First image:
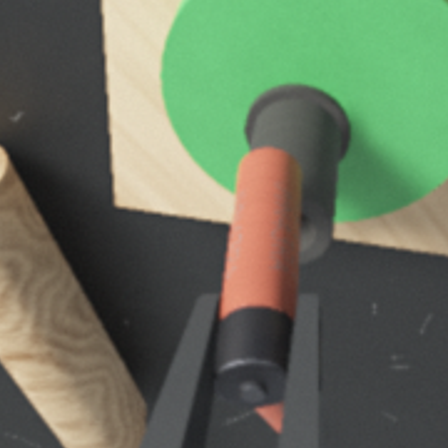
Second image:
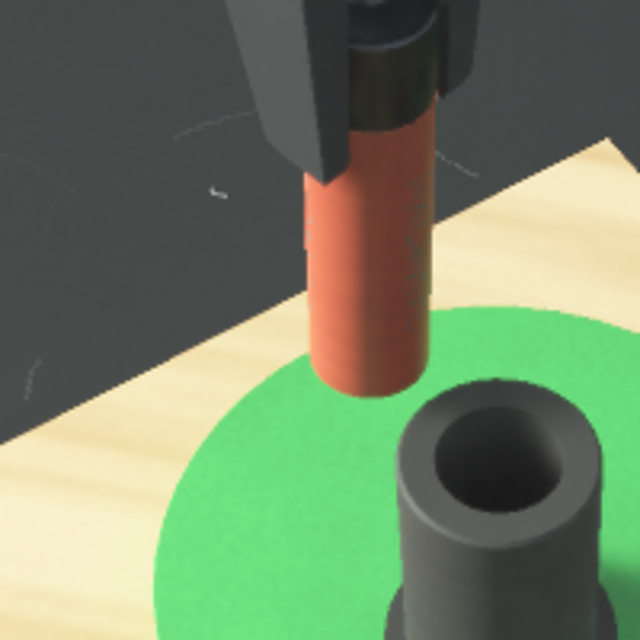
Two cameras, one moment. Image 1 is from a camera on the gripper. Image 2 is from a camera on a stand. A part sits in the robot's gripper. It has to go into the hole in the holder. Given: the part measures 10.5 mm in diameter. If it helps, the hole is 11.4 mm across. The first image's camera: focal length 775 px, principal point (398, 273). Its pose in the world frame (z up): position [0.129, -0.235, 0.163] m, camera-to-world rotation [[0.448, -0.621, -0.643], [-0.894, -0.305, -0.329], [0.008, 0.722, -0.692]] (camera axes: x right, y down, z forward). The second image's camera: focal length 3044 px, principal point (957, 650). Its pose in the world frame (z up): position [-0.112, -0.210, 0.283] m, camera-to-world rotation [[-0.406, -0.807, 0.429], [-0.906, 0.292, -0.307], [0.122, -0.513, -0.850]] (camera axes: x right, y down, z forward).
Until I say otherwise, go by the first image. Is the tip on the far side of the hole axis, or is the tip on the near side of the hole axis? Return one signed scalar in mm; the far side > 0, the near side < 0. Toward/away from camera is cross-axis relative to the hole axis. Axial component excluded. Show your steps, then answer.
The first image: tip at (270, 172), hole at (284, 231)
The second image: tip at (369, 354), hole at (499, 459)
Let g be the gap along the axis, d the offset away from the first image's camera, and s the offset to the right in the first image
s ≈ -3.9 mm
In the first image it looks -9.6 mm out along the axis: 0.69 g + 0.72 d + 0.01 s = -9.6
In the second image it looks 9.3 mm out along the axis: 0.57 g - 0.69 d + 0.45 s = 9.3
Solving: g = 1.5 mm, d = -14.8 mm
Answer: -14.8
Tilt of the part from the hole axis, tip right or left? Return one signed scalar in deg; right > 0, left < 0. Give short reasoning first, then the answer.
Tip at (270, 172)
30 mm back along its center line: (259, 305)
If it were straight, that would be at (248, 305)
The difference has a component of 11.7 px right
At about 7.18 px/mm, that's 11.7 / 7.18 = 1.6 mm
Its back end leans asin(1.6 / 30) = 3° that way, so its tip points left
Answer: -3
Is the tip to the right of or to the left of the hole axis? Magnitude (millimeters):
Left, 3.9 mm
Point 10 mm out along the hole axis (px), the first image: (279, 270)
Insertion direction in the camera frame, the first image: [-0.01, -0.72, 0.69]
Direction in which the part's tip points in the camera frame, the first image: [-0.06, -0.72, 0.69]
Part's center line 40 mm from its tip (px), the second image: (369, 33)
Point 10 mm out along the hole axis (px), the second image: (499, 392)
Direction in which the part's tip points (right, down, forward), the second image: [-0.16, 0.55, 0.82]
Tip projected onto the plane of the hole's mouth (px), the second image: (370, 365)
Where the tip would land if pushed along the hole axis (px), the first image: (271, 165)
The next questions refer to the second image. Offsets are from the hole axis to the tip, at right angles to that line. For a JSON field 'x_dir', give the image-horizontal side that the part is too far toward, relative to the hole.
left
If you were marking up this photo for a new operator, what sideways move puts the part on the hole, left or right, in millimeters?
Right, 11.0 mm
